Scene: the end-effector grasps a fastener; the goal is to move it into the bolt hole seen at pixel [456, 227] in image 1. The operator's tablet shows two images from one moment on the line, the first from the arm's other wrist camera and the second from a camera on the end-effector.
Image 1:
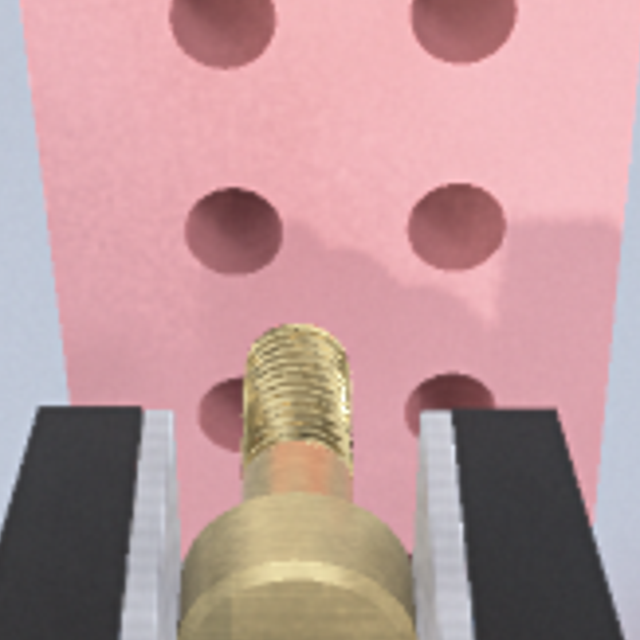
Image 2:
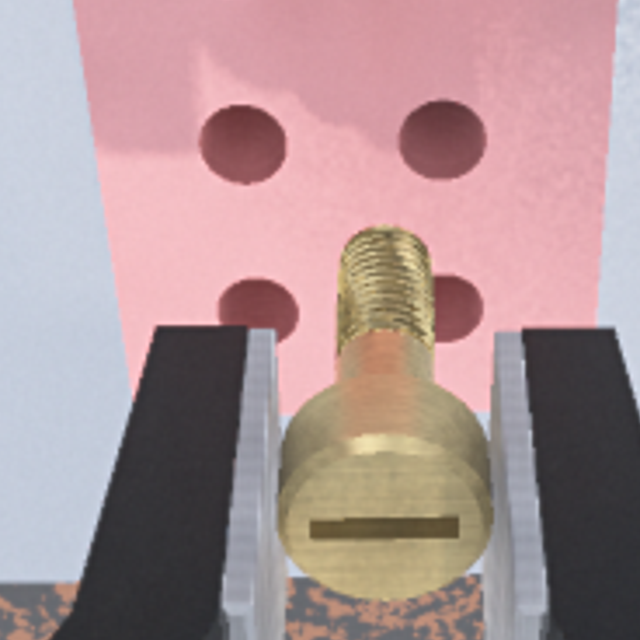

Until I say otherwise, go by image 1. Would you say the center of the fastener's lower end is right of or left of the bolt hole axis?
Left

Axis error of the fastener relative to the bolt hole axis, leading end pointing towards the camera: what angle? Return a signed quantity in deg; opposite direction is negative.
0

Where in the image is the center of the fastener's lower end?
(297, 365)

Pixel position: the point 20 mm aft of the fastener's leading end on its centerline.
(297, 528)

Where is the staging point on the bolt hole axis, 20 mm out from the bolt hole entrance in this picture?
(472, 360)

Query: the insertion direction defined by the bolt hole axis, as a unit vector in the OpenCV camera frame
[0.00, -0.67, 0.74]

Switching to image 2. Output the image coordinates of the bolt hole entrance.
(243, 145)

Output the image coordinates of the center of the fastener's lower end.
(385, 263)

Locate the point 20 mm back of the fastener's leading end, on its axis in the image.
(384, 408)

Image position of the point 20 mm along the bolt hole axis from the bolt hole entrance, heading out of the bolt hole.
(228, 263)

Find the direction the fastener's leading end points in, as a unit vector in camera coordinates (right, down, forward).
[0.00, -0.67, 0.74]

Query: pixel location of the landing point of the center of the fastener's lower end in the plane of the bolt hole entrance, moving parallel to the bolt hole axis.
(385, 143)

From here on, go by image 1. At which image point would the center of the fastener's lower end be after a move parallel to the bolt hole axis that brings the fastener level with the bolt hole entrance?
(297, 230)

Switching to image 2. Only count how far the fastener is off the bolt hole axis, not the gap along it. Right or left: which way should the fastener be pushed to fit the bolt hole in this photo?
It should be pushed to the left.

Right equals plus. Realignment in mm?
-13.1 mm
